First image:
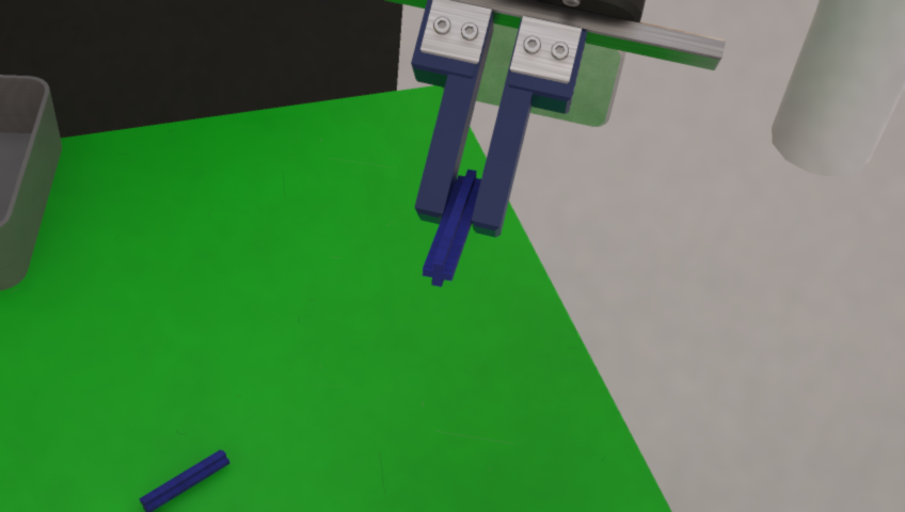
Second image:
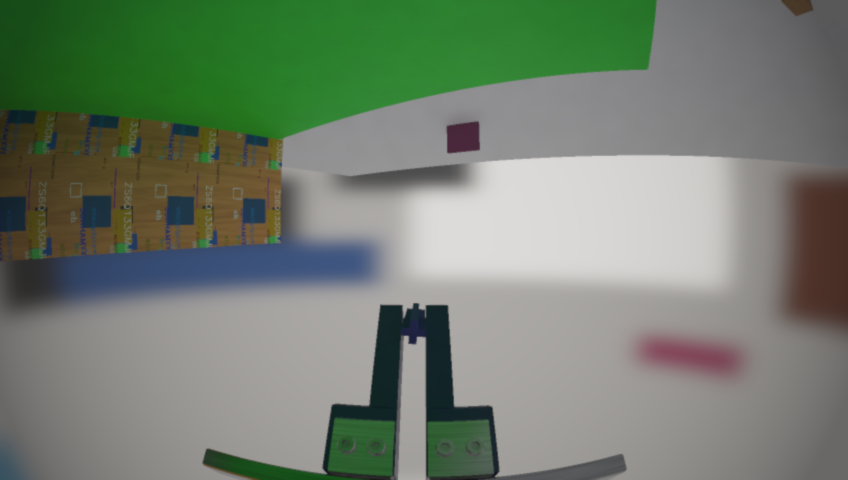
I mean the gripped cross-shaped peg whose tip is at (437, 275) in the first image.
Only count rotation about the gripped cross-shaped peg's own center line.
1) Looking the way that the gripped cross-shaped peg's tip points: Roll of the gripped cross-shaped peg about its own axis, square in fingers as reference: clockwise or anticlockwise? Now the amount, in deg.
4° clockwise
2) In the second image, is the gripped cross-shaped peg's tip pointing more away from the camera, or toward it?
away
